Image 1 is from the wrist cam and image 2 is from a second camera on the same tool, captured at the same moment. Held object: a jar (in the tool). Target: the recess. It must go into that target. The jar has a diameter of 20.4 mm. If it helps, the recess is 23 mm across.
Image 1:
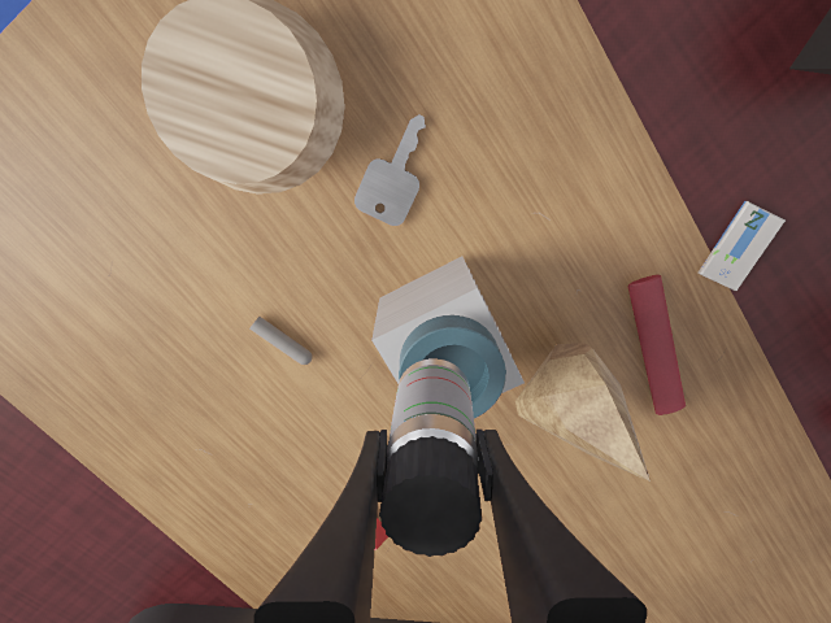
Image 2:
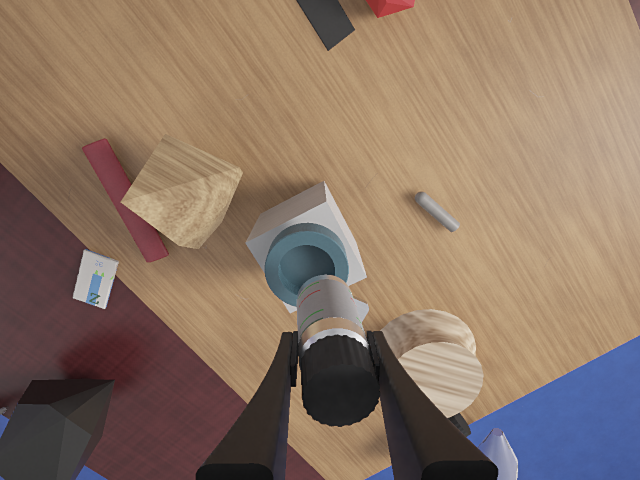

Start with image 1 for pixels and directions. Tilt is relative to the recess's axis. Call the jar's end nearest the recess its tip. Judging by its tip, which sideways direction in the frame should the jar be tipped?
Left
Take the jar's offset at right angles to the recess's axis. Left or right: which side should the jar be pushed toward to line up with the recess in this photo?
right
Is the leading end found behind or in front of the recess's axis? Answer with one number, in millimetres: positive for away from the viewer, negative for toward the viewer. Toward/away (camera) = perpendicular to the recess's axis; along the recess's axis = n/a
-5.0
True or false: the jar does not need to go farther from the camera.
False
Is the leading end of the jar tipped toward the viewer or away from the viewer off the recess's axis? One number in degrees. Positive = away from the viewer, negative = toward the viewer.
+1
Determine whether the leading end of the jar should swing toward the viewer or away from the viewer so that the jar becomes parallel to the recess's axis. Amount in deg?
1° toward
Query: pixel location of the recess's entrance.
(452, 377)
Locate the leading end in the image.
(433, 388)
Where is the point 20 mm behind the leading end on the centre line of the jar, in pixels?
(432, 427)
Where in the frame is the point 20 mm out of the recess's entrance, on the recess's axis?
(458, 411)
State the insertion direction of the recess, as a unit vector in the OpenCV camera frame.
[-0.01, -0.34, 0.94]
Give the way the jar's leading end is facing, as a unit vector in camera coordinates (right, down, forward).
[0.05, -0.34, 0.94]
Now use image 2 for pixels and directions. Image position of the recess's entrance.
(306, 271)
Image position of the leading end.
(324, 297)
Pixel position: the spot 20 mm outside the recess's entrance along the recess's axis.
(305, 295)
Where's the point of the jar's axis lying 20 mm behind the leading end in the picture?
(329, 327)
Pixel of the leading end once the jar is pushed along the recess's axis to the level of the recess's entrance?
(323, 280)
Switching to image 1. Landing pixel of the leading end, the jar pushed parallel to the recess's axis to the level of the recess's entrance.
(431, 366)
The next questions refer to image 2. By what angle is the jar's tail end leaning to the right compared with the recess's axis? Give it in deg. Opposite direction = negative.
+4
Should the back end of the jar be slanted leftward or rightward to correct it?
It should be slanted leftward.
